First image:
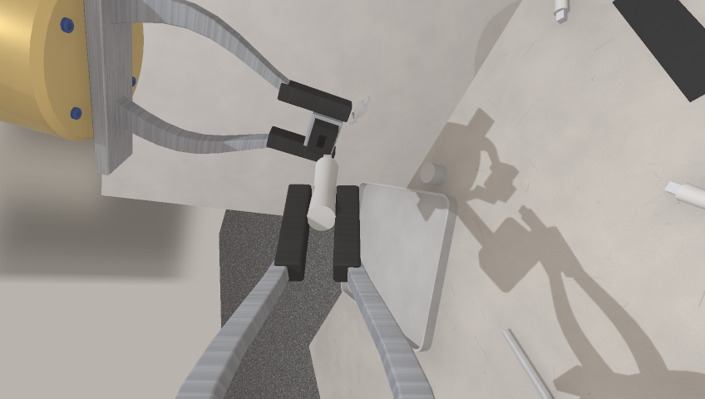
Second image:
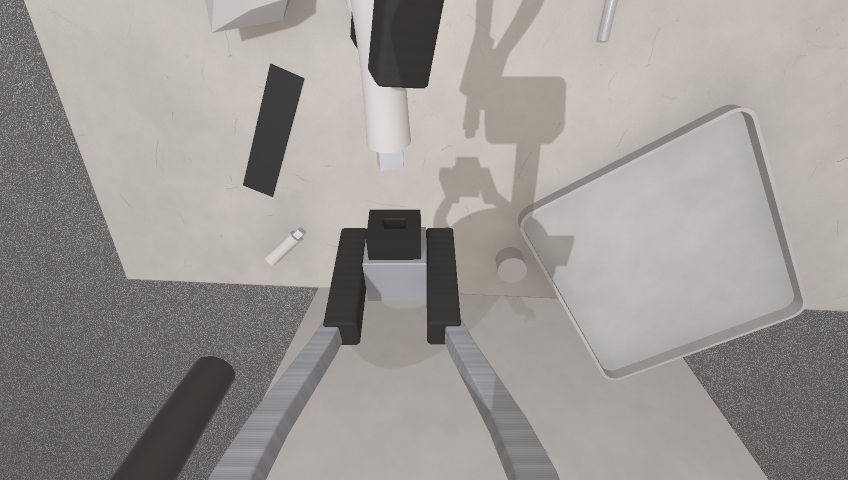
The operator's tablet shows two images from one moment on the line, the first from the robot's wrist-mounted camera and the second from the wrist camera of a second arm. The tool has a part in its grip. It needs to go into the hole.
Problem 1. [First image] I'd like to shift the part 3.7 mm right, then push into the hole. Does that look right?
No. That move goes the wrong way. Turn the part 17.7 degrees clockwise, as seen from its tail end. Move the part 3.7 mm left. Then slide it straight in.
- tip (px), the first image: (327, 160)
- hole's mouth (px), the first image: (321, 141)
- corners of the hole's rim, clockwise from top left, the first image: (319, 134), (327, 137), (323, 148), (316, 146)
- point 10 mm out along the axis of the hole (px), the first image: (320, 151)
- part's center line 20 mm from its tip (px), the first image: (324, 185)
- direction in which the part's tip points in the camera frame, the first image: [-0.01, -0.56, 0.83]
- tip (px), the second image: (390, 165)
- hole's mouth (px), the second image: (394, 223)
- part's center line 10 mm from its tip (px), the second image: (387, 128)
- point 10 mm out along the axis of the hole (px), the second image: (392, 193)
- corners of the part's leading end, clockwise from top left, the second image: (377, 164), (400, 159), (404, 167), (380, 171)
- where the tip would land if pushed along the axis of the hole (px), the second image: (394, 214)
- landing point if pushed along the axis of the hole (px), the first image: (329, 144)
